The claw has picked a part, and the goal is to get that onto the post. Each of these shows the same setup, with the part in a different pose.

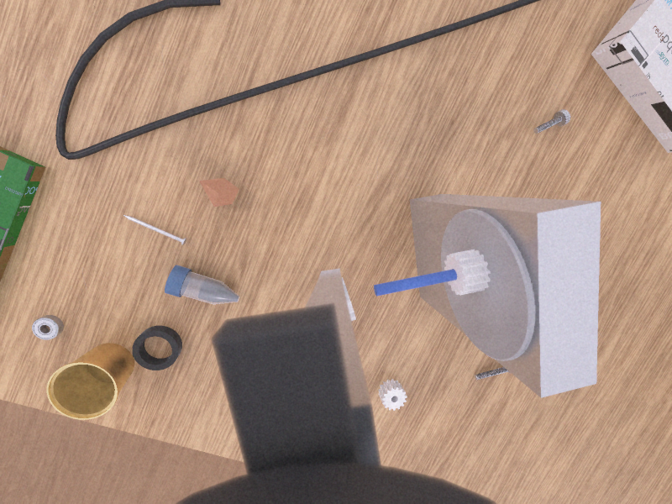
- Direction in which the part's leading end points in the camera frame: [0.95, -0.31, 0.03]
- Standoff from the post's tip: 14 mm

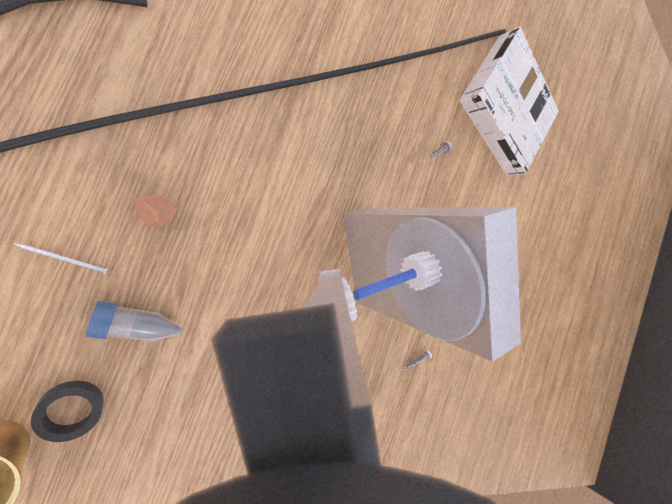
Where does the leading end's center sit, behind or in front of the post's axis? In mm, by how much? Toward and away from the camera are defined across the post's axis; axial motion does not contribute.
9 mm in front
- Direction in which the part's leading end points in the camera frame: [0.95, -0.25, 0.19]
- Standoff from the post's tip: 9 mm

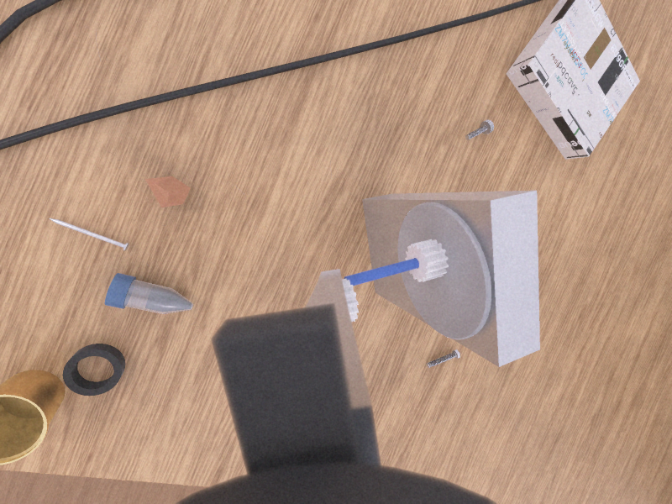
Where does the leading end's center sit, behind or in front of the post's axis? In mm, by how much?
1 mm in front
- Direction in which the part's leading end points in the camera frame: [0.93, -0.15, 0.32]
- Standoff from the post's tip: 1 mm

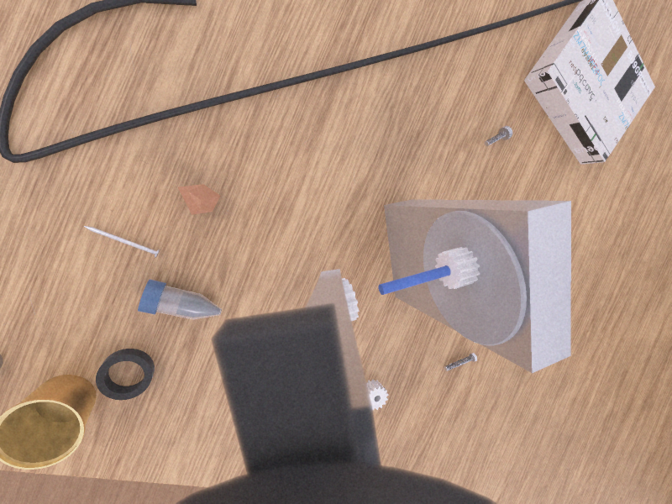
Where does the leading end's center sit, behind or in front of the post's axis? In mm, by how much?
0 mm
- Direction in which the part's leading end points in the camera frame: [0.93, -0.22, 0.30]
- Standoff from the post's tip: 18 mm

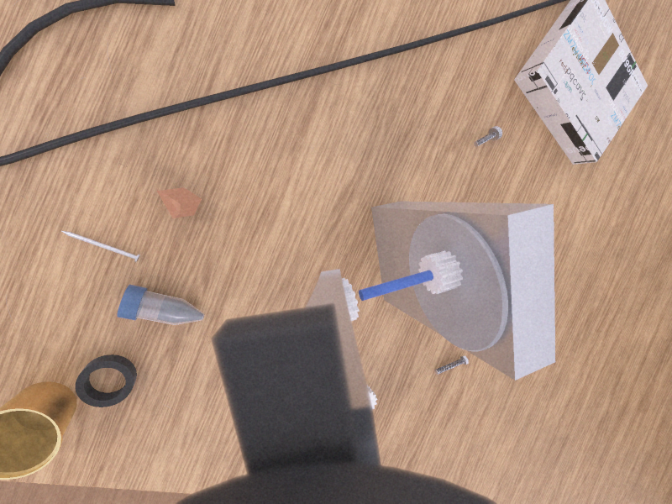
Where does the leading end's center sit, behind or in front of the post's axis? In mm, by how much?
0 mm
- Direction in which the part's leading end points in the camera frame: [0.93, -0.23, 0.30]
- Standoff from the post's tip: 6 mm

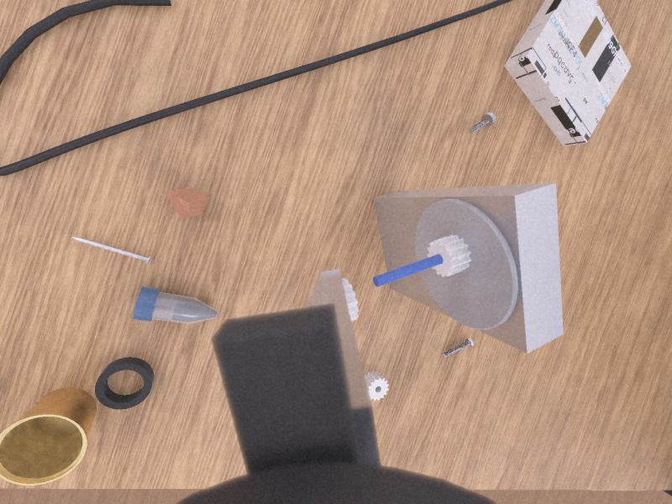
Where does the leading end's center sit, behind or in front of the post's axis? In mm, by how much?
1 mm in front
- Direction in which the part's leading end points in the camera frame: [0.93, -0.22, 0.30]
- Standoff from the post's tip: 17 mm

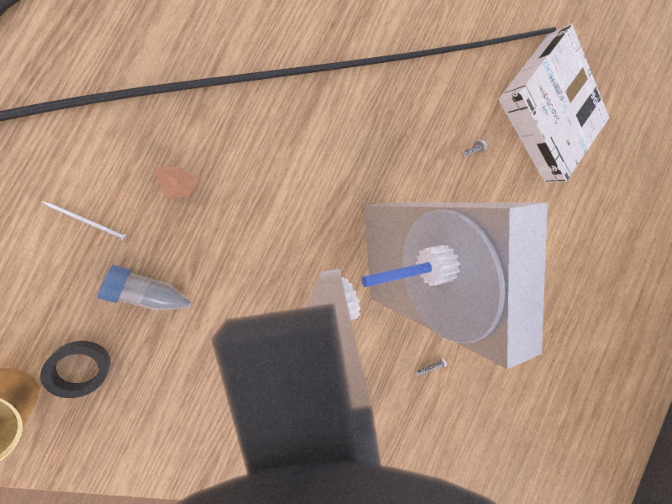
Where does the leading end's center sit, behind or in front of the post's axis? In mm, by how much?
2 mm behind
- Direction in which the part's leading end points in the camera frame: [0.88, -0.27, 0.38]
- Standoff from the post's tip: 9 mm

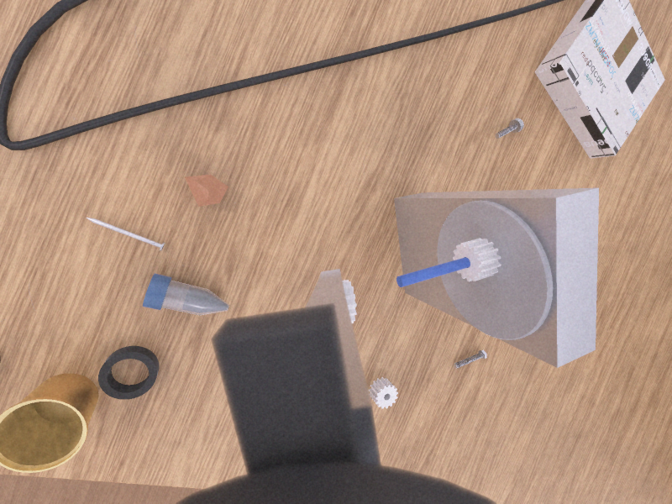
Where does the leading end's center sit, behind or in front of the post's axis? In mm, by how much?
10 mm behind
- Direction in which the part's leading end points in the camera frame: [0.97, -0.07, 0.24]
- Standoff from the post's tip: 25 mm
